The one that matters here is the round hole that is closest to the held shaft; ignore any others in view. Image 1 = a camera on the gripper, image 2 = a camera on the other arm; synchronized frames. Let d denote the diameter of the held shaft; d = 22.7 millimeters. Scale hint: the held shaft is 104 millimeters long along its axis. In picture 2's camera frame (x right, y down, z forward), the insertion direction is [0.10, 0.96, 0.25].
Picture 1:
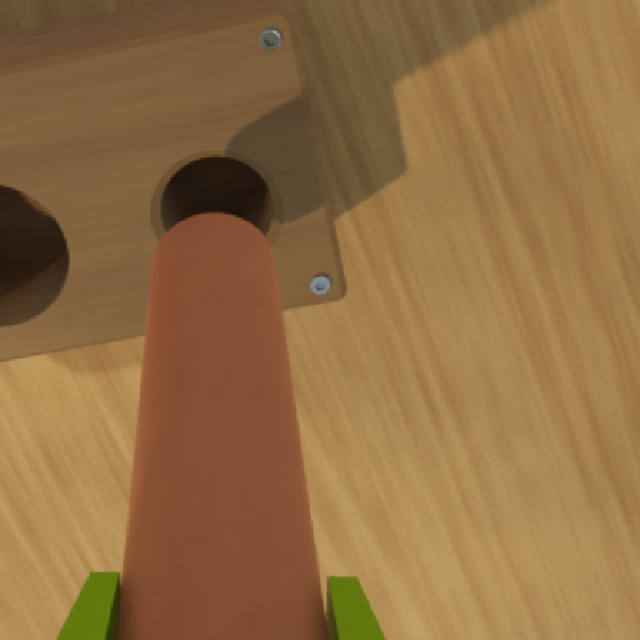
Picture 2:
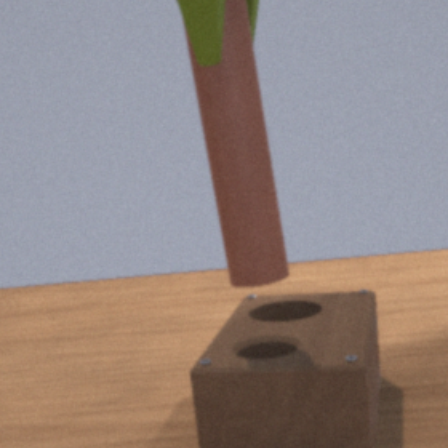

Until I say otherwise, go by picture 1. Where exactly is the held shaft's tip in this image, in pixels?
[213, 268]
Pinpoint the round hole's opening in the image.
[216, 213]
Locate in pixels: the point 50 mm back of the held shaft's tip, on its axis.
[217, 442]
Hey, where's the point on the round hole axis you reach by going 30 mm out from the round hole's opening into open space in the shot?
[213, 274]
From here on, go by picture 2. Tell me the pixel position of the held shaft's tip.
[259, 278]
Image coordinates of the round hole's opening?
[266, 346]
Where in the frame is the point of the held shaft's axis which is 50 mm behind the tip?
[237, 146]
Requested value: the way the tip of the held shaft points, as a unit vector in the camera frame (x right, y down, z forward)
[0.17, 0.95, 0.26]
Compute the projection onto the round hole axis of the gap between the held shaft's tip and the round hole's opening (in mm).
27.3 mm
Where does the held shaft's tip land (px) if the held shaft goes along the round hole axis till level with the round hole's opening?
[266, 346]
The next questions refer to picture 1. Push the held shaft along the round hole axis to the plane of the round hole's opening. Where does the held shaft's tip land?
[216, 213]
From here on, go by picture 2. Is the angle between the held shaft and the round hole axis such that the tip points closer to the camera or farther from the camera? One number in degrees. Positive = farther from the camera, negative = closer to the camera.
+0.2
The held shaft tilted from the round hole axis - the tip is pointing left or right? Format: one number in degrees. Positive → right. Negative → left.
+4.1
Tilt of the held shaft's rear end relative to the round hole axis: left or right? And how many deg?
left, 4.1°
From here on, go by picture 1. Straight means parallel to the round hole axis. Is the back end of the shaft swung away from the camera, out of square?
Yes
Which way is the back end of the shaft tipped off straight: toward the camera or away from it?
The back end is tipped away from the camera.
